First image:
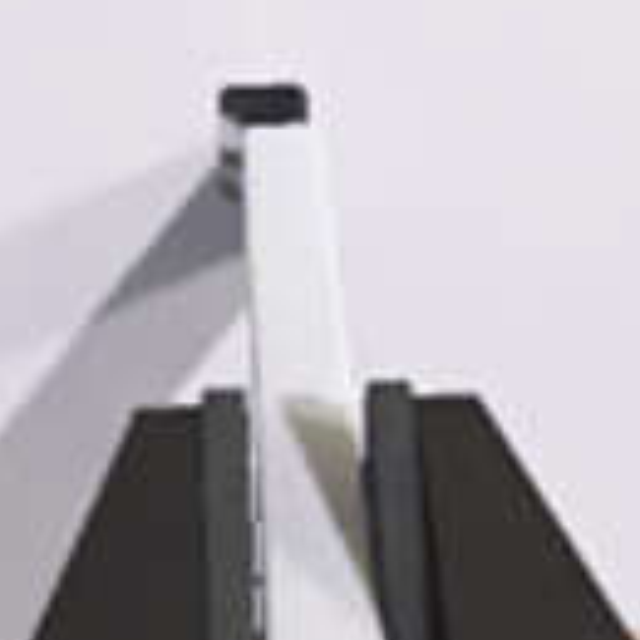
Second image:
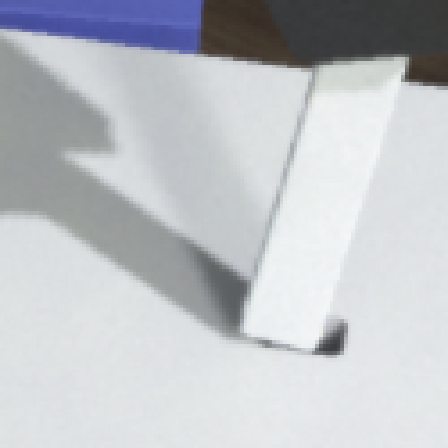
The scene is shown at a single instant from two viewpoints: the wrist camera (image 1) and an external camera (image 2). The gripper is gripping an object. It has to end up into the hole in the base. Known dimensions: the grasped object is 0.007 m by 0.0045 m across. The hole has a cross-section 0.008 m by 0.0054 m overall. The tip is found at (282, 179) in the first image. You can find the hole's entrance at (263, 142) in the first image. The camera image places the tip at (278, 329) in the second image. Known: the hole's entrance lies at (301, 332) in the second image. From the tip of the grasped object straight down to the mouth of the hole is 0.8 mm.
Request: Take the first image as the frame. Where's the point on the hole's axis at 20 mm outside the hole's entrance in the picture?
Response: (276, 349)
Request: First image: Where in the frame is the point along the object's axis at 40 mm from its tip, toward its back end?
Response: (314, 580)
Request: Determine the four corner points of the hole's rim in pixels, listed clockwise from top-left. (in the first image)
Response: (215, 84), (309, 81), (310, 199), (218, 202)
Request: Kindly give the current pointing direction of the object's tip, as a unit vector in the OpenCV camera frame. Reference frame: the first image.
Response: [-0.03, -0.26, 0.96]
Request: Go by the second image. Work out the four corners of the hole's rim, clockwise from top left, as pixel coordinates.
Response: (261, 306), (349, 319), (342, 358), (253, 345)
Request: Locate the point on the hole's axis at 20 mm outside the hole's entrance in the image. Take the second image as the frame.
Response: (323, 155)
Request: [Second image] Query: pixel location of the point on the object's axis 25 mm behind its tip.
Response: (345, 110)
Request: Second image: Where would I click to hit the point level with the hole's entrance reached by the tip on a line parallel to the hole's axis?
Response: (277, 336)
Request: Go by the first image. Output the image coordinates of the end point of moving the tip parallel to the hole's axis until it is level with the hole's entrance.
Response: (281, 172)
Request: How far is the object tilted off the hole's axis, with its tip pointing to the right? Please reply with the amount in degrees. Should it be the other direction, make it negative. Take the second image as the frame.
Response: -8
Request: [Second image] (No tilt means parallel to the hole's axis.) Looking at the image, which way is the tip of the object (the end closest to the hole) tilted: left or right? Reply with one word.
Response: left
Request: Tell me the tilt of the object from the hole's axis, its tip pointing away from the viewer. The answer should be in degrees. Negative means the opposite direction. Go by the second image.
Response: 0
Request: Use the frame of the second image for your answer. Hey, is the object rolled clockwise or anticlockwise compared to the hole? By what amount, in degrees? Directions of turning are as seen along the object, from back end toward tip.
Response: 0°
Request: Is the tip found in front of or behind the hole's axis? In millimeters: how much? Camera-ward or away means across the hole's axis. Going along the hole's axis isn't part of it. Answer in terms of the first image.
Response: Behind, 2 mm
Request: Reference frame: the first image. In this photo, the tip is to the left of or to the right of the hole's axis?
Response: Right
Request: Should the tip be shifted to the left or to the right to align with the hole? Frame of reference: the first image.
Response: Left
